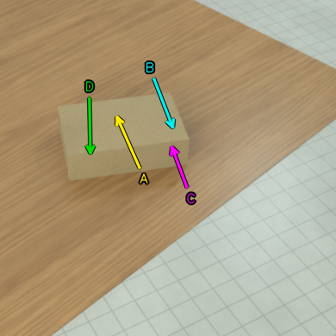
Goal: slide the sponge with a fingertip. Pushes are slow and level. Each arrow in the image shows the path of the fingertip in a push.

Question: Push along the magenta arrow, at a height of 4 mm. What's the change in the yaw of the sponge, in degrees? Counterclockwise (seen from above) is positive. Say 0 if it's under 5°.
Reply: 25

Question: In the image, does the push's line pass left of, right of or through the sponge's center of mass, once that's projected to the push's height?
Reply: Right of it

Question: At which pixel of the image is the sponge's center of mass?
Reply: [121, 134]

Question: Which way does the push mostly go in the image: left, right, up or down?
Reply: up
